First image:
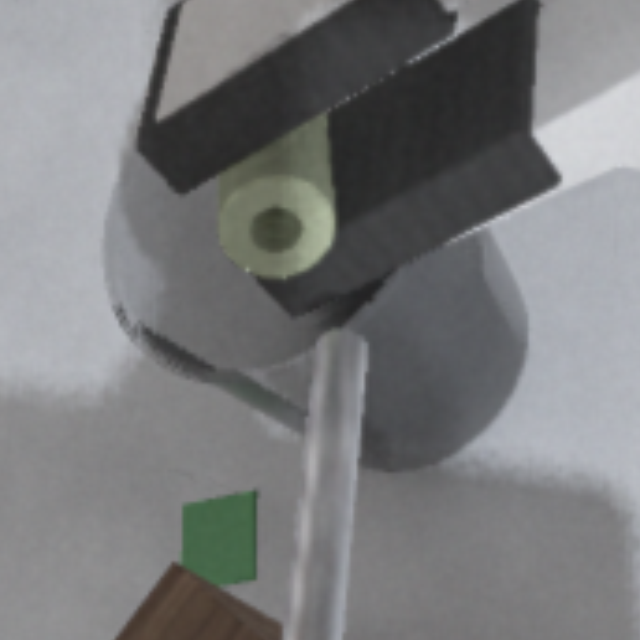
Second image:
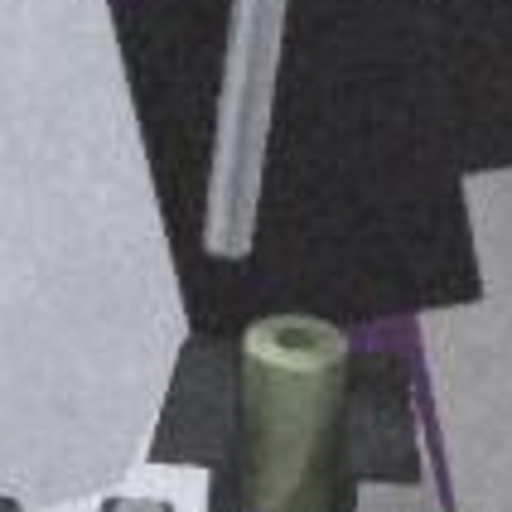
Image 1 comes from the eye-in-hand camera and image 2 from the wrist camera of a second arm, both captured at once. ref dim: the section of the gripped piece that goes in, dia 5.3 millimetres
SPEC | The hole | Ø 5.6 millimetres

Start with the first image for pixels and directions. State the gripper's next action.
Swing the gripped piece's back end 6° right, pivoting on its leading end. Shift the gripped piece 6 mm left and 6 mm towards the camera. Then push it straight in.
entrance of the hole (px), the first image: [276, 230]
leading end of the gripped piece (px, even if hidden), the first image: [342, 344]
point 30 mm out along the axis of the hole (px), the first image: [284, 424]
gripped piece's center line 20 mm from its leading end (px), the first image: [328, 477]
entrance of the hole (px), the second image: [296, 339]
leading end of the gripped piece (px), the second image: [225, 253]
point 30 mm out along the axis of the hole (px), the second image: [316, 94]
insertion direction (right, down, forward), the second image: [-0.10, 0.82, 0.56]
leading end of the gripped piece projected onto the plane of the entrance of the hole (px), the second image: [221, 339]
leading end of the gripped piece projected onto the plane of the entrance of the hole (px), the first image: [336, 276]

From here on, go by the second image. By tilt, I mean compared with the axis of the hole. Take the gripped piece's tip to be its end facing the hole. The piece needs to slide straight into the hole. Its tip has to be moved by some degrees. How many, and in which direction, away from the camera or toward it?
5 degrees, away from the camera.

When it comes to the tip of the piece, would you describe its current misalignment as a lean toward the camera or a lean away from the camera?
Toward

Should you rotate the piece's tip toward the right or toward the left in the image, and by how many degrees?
Toward the right, 5°
